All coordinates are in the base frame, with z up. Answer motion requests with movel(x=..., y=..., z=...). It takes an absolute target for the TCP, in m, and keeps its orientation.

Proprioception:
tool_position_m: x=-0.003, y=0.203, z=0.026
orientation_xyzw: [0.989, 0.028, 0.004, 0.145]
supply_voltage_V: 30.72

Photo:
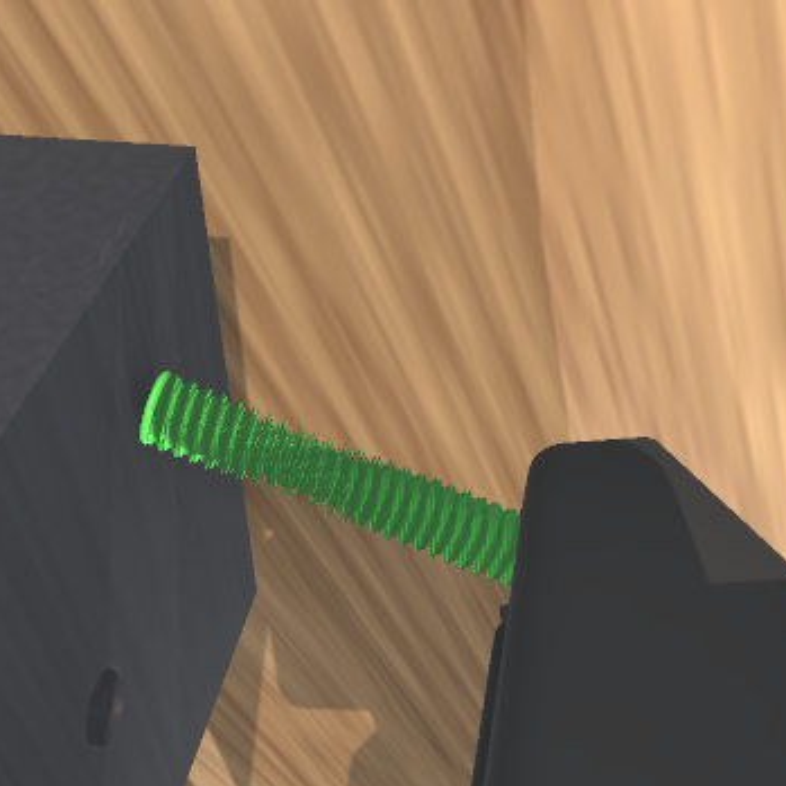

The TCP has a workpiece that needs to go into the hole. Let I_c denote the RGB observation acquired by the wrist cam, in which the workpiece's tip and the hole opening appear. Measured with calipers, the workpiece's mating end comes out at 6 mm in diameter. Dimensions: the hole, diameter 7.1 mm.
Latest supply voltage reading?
30.72 V
